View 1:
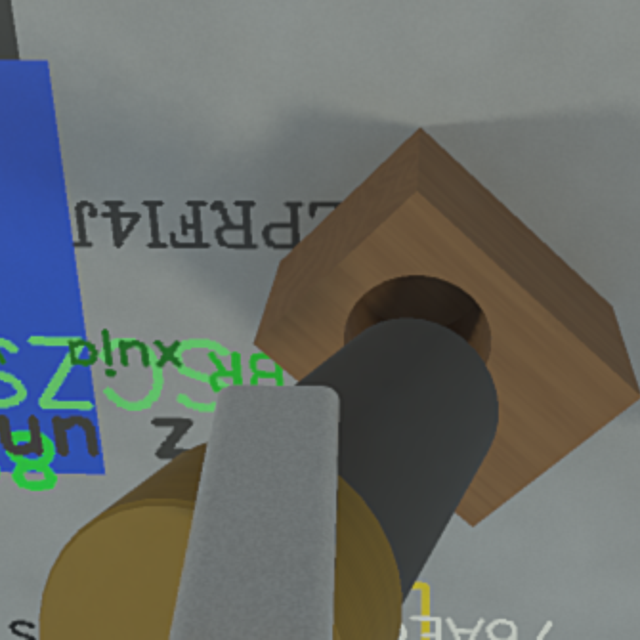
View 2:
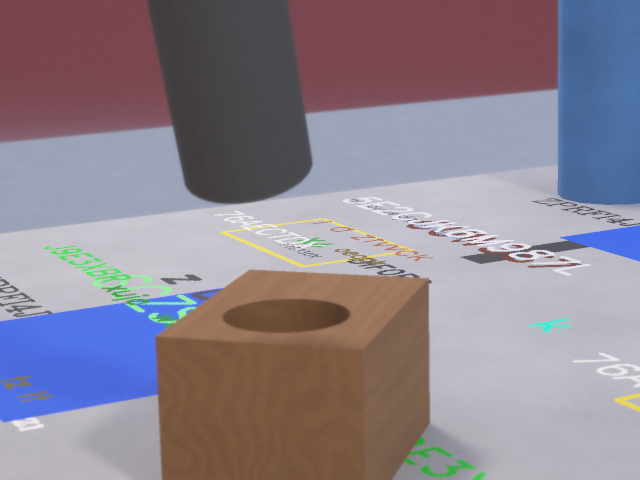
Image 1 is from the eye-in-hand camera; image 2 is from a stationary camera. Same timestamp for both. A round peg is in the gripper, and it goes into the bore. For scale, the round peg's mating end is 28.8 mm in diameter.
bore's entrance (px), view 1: (417, 341)
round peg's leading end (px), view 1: (412, 403)
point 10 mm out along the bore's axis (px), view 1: (416, 368)
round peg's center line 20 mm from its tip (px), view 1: (376, 445)
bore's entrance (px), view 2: (286, 315)
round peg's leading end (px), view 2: (248, 170)
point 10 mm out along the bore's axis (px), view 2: (285, 272)
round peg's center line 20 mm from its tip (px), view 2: (233, 89)
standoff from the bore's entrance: 0.0346 m
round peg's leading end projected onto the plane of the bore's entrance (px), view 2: (253, 320)
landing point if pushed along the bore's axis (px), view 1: (416, 303)

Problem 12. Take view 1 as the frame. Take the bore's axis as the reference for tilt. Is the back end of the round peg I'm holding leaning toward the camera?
Yes.

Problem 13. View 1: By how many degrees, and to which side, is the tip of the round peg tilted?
15° to the right

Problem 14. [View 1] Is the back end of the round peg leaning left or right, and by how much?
Left, 15°

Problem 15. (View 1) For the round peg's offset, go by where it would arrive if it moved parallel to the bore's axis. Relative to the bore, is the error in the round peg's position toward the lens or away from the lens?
Toward the lens

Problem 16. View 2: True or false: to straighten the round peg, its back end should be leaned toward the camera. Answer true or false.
false

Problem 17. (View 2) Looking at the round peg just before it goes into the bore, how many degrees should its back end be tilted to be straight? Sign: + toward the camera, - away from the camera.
-19°

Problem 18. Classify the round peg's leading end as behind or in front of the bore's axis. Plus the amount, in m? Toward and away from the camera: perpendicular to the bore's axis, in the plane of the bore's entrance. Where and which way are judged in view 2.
in front, 0.0037 m

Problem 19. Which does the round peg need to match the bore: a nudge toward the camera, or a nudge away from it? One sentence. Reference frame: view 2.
It needs a nudge away from the camera.
